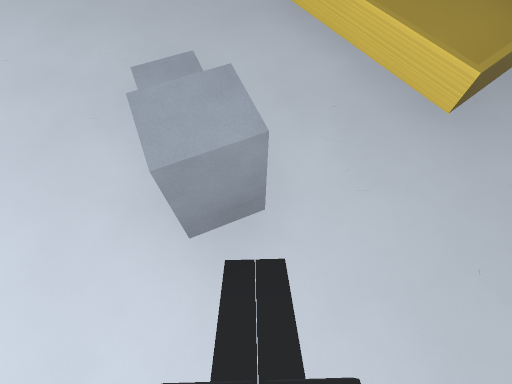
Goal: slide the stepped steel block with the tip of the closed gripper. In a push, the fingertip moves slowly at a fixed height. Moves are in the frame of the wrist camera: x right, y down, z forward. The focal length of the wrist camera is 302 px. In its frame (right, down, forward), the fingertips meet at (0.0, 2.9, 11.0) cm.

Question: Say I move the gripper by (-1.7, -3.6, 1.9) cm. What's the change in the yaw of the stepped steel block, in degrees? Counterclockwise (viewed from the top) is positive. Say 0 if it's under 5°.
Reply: 0

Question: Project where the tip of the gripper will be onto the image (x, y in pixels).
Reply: (215, 174)

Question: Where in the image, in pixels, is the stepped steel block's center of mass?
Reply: (197, 141)

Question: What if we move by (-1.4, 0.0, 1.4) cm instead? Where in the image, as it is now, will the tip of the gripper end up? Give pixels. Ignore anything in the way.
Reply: (221, 262)

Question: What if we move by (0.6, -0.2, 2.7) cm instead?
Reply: (268, 251)

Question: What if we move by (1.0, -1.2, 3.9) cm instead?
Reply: (275, 226)
